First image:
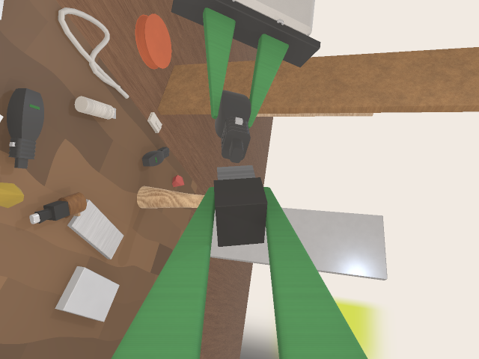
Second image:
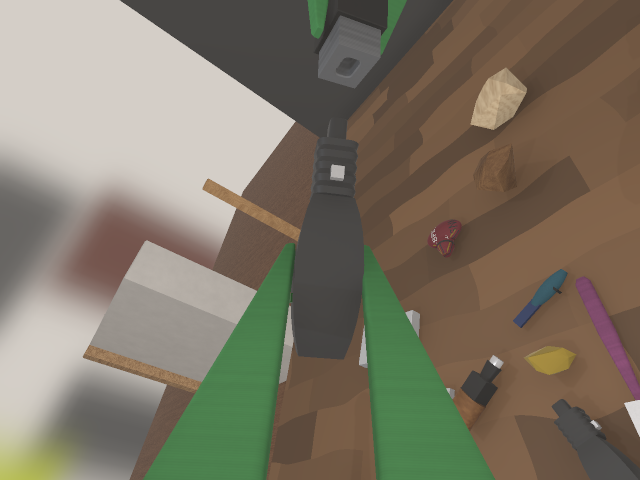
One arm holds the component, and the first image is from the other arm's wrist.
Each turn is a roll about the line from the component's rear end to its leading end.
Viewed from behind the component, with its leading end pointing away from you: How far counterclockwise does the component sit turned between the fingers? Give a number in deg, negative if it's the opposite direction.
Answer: -7.6

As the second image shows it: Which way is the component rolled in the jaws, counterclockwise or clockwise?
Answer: clockwise

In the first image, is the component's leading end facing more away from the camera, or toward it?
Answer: toward

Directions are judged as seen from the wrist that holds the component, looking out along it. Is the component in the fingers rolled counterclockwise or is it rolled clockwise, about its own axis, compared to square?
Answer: clockwise
